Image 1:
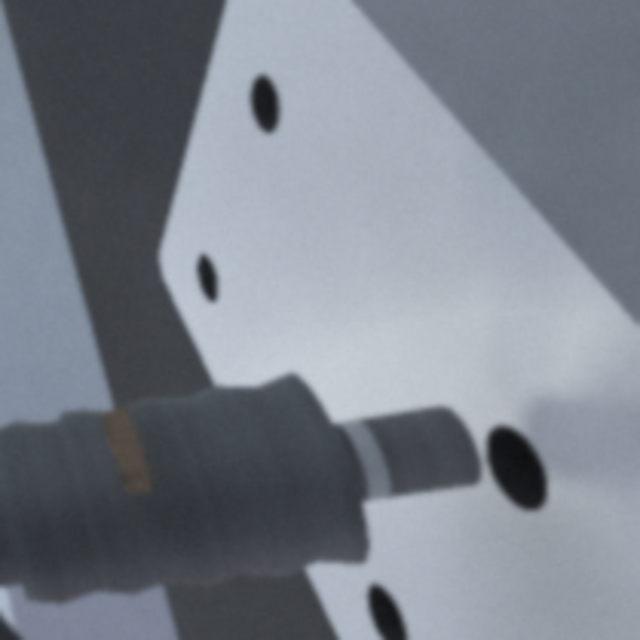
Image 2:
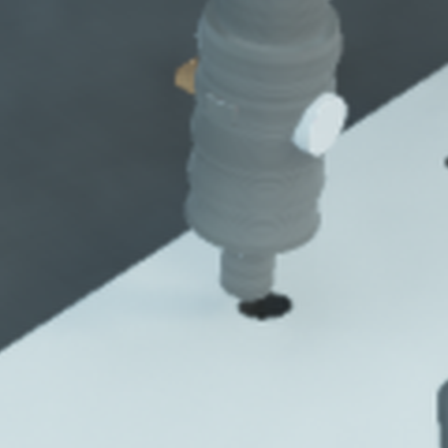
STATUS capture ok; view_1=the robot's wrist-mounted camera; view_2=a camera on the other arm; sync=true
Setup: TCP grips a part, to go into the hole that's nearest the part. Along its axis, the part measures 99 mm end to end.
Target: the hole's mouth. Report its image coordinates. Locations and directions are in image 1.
(515, 467)
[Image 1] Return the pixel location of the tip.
(460, 444)
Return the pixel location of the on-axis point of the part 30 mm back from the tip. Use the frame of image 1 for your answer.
(72, 504)
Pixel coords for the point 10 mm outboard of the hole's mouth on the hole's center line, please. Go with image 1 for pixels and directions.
(382, 481)
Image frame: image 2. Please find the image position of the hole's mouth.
(264, 305)
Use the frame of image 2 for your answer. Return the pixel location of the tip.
(246, 284)
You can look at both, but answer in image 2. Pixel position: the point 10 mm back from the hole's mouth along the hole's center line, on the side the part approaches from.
(260, 230)
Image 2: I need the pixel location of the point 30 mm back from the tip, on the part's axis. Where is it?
(267, 63)
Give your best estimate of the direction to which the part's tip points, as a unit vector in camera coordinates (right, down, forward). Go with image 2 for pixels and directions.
[-0.10, 0.73, 0.67]
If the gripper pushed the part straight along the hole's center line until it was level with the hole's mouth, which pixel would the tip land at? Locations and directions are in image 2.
(247, 309)
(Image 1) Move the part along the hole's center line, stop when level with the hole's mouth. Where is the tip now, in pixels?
(506, 439)
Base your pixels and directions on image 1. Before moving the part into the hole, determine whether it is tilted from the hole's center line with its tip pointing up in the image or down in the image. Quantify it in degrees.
up, 3°
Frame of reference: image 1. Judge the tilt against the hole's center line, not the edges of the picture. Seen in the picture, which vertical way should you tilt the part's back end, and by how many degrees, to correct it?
Up, 3°
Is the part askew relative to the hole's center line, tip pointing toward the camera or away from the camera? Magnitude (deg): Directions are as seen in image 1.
toward, 11°
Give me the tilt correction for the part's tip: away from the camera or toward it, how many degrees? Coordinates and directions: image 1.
Away from the camera, 11°
